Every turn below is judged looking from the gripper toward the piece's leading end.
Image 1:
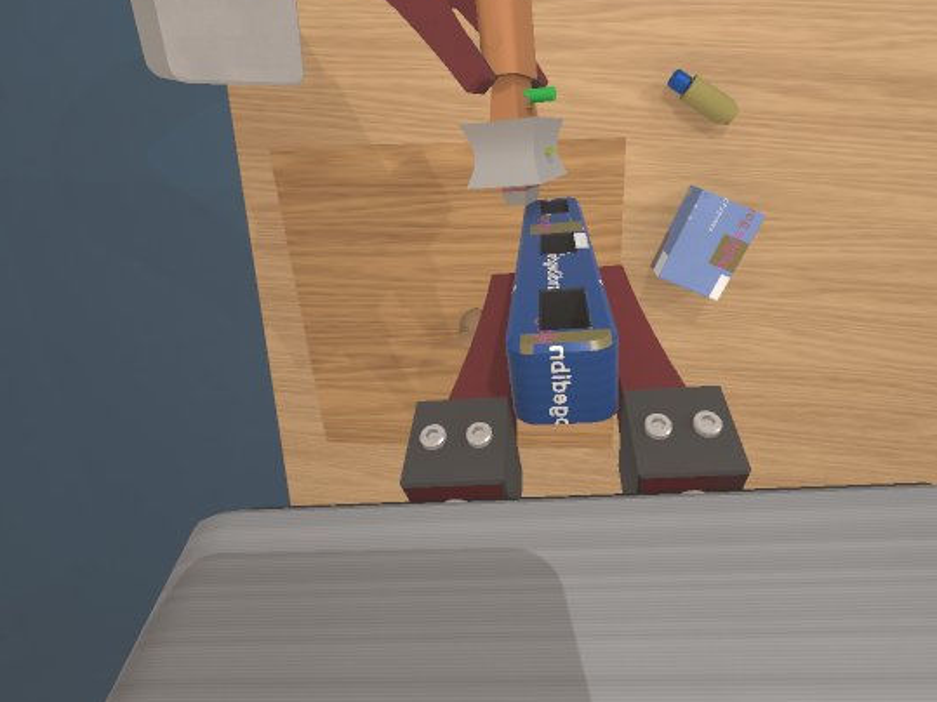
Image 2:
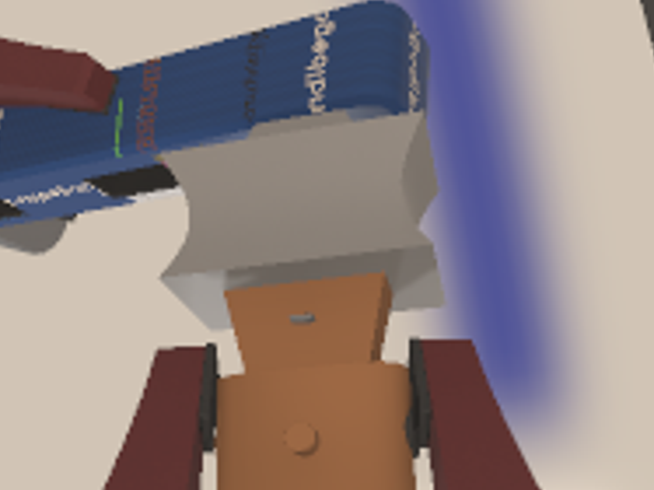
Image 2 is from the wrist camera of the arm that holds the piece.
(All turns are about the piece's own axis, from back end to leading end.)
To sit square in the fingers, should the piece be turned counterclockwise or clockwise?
clockwise
